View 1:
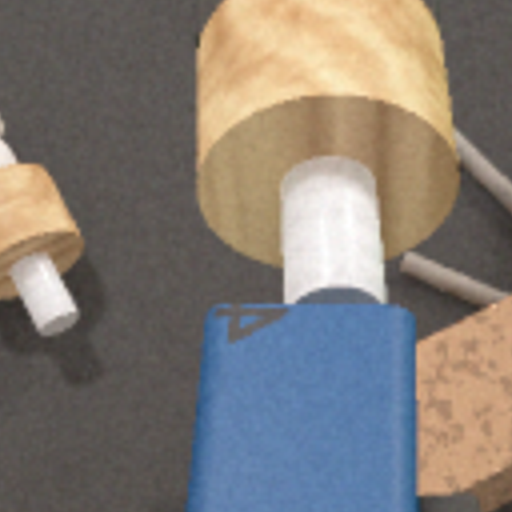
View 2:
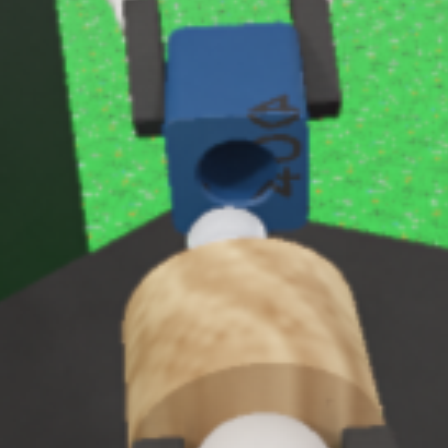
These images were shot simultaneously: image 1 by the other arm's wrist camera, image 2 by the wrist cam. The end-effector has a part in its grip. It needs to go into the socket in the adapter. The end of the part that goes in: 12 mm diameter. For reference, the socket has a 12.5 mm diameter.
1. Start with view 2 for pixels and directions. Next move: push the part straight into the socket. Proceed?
Not yet. Swing the part's back end 4° left, pivoting on its tip. Shift the part 2 mm right and 4 mm toward the camera. Then slide it straight in.
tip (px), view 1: (336, 315)
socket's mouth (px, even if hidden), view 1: (313, 365)
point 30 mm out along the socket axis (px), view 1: (321, 167)
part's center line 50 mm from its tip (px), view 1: (317, 27)
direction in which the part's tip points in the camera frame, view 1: [0.04, 0.80, -0.60]
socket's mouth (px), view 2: (237, 174)
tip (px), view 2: (226, 236)
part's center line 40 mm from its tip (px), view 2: (255, 431)
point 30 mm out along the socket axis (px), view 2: (243, 303)
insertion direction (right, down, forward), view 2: [-0.02, -0.67, 0.74]
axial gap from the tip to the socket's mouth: 10 mm
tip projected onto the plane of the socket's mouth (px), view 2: (225, 196)
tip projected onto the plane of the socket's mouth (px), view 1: (334, 387)

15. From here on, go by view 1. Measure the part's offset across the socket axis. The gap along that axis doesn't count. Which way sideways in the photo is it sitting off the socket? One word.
right

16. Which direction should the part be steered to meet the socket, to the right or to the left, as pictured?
It should be steered to the left.

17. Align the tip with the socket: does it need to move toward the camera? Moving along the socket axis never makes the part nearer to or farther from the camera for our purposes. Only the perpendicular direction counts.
yes

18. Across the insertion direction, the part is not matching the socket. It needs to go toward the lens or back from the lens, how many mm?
Toward the lens, 4 mm.
